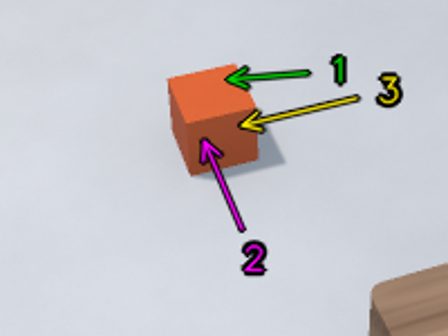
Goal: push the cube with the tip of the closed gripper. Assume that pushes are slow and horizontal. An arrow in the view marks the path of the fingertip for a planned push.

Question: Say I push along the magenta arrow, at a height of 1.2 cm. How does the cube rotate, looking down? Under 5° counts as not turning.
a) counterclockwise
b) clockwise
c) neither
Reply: b
